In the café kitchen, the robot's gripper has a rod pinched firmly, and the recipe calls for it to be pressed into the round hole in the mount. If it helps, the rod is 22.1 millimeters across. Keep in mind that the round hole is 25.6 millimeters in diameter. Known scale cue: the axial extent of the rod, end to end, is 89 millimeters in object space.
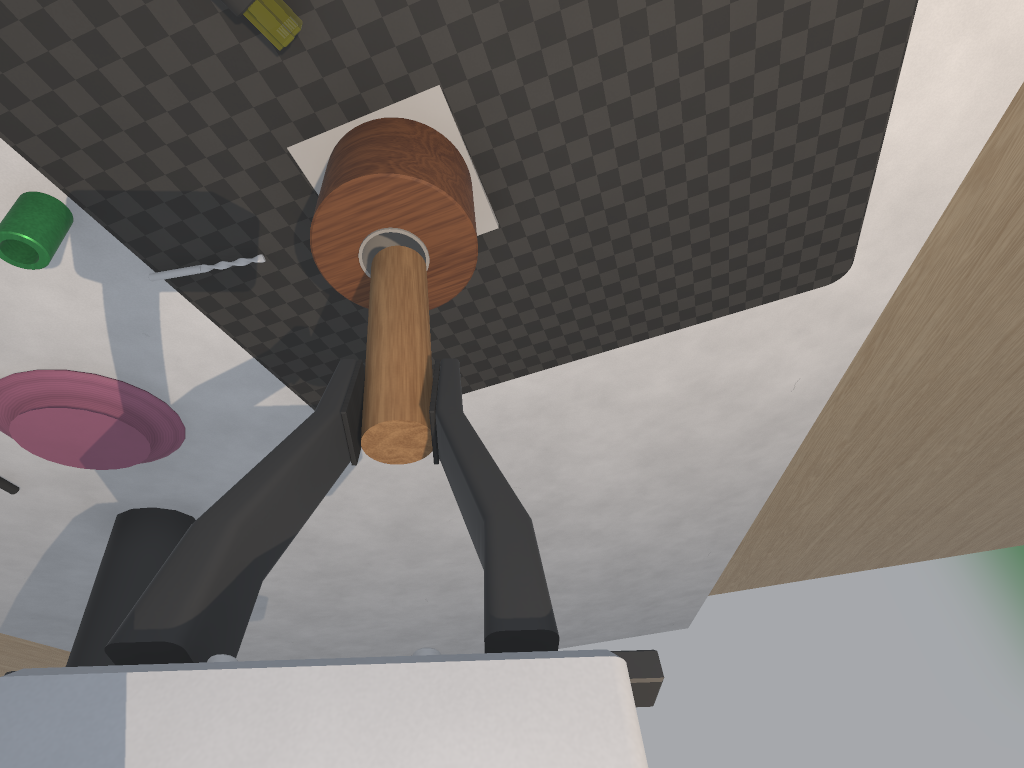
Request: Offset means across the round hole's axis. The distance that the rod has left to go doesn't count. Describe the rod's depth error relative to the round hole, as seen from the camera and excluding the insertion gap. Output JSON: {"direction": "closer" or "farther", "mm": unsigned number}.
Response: {"direction": "farther", "mm": 2.3}
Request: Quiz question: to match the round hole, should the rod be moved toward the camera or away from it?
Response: Toward it
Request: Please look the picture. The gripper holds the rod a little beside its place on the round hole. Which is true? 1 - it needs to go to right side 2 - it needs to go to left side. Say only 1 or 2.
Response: 2
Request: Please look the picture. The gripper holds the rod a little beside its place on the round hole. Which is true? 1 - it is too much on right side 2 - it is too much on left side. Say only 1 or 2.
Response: 1
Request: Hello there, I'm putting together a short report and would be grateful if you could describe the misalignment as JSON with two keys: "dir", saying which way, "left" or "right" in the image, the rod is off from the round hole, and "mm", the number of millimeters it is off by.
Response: {"dir": "right", "mm": 2.2}
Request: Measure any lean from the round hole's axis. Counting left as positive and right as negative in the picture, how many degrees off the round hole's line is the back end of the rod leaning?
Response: -2°
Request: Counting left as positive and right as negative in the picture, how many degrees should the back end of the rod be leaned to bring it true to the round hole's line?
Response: 2°
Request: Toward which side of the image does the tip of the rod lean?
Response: Left
